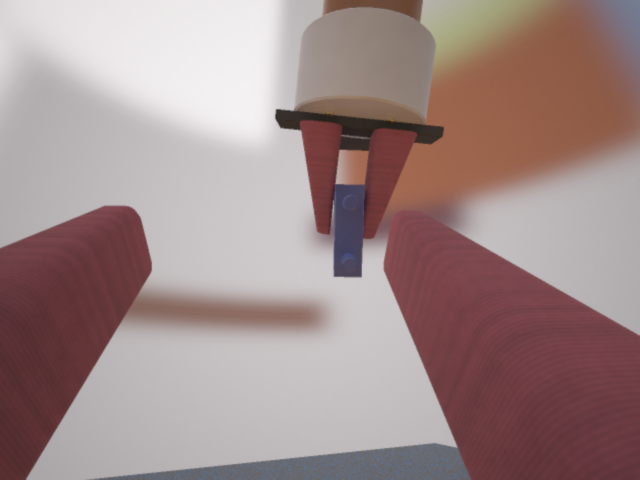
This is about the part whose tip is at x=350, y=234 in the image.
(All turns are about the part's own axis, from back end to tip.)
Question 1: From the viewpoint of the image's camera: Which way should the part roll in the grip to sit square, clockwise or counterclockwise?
clockwise

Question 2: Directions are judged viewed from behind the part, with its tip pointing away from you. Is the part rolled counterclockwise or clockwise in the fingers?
clockwise

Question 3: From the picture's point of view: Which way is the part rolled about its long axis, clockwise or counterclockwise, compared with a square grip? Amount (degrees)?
counterclockwise, 6 degrees
